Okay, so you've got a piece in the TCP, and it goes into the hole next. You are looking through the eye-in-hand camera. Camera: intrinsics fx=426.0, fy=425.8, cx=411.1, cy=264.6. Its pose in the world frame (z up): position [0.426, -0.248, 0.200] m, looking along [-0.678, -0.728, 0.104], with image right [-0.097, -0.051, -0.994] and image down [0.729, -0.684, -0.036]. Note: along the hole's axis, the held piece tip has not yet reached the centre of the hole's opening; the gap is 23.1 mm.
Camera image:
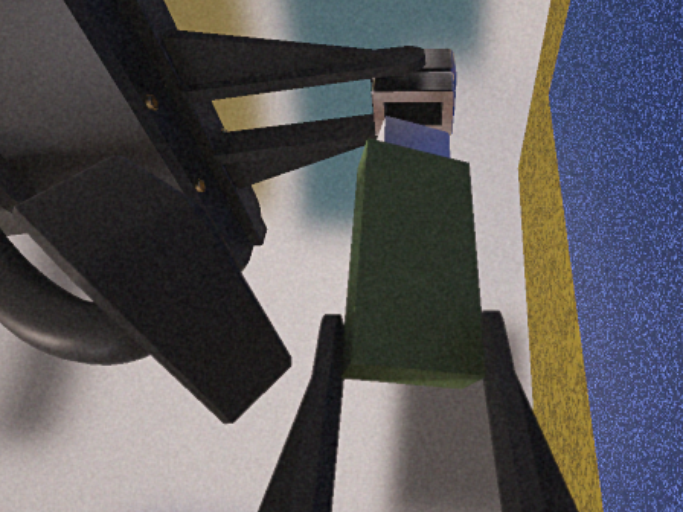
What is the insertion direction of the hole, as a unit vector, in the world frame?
[-1.00, 0.00, 0.08]
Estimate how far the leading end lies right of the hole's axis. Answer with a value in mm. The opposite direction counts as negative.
0
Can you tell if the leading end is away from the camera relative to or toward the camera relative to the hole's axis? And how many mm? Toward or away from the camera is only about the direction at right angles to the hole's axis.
Toward, 5 mm
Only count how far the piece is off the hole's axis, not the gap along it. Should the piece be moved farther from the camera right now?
Yes
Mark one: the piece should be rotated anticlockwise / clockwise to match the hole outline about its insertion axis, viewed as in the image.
anticlockwise
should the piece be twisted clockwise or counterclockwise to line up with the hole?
counterclockwise
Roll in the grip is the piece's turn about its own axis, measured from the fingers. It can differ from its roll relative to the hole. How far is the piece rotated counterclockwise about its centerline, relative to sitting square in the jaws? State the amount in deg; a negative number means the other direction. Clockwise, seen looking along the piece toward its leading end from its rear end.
-19
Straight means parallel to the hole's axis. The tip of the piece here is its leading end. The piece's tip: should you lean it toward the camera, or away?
away
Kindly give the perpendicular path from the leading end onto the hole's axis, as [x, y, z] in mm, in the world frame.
[0.0, -5.4, 0.4]
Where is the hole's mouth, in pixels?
(413, 114)
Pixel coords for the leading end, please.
(413, 134)
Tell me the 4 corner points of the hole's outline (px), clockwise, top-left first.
(383, 102), (442, 101), (441, 125), (385, 126)
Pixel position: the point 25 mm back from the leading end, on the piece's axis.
(412, 198)
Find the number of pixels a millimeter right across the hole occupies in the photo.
2.8
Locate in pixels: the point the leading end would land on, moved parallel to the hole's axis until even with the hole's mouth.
(413, 99)
